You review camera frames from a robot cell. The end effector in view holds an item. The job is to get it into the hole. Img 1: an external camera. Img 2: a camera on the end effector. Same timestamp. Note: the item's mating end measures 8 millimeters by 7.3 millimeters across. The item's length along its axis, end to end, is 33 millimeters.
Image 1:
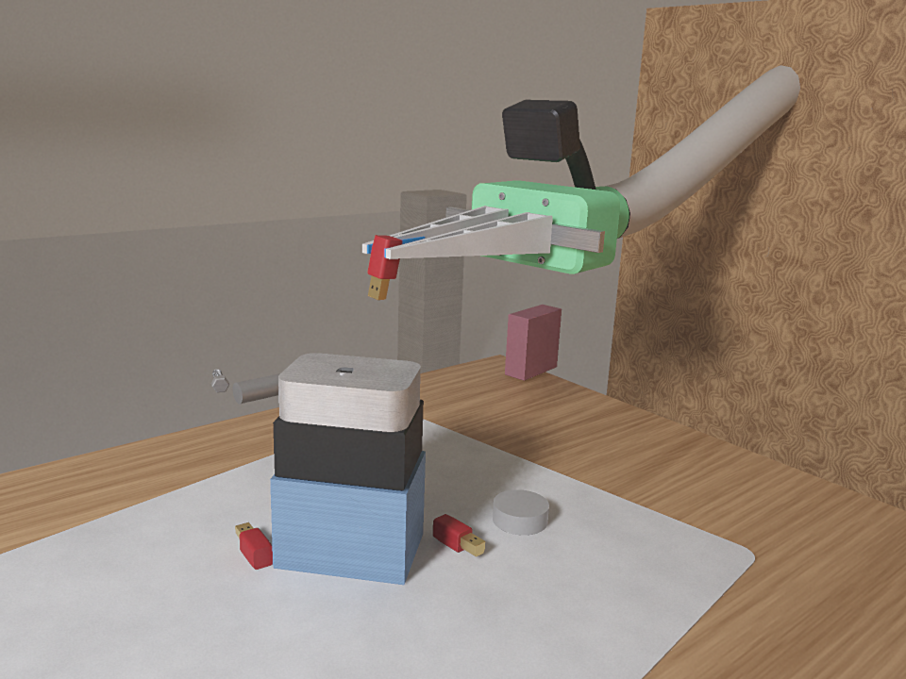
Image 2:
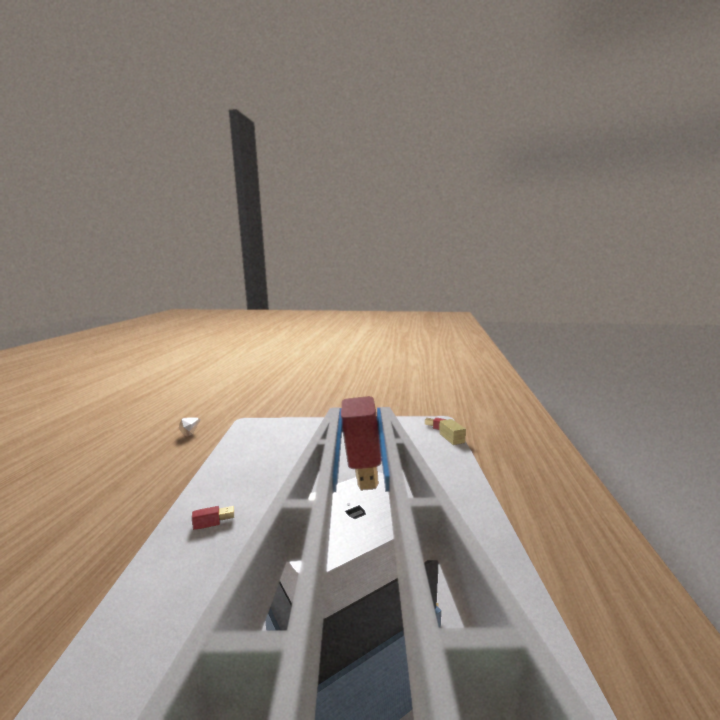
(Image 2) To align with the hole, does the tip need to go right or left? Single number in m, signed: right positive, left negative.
-0.0050
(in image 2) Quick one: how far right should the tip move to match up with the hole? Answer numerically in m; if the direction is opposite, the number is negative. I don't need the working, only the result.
-0.0050
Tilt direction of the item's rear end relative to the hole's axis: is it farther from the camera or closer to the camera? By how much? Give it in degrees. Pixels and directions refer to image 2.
8 degrees closer
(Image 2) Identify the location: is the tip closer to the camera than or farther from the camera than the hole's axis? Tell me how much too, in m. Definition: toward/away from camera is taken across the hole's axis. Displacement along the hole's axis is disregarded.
0.0272 m closer
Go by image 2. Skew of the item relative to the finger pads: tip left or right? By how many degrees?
6 degrees right
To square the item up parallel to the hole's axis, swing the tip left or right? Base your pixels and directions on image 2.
left
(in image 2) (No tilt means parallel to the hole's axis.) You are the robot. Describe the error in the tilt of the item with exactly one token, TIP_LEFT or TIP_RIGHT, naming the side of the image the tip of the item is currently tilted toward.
TIP_RIGHT
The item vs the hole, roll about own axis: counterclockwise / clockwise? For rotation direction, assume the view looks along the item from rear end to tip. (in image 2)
clockwise
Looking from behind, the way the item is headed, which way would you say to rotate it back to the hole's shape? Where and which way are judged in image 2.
Counterclockwise.
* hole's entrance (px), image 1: (345, 370)
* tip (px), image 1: (377, 298)
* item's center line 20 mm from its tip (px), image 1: (384, 261)
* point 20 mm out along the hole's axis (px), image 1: (345, 333)
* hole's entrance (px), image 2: (356, 512)
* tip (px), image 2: (368, 483)
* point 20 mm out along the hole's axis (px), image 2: (355, 473)
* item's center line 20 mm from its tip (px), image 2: (362, 438)
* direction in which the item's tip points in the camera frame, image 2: [0.11, 0.91, 0.40]
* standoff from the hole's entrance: 0.0331 m
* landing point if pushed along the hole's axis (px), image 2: (368, 557)
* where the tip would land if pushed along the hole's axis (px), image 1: (376, 356)
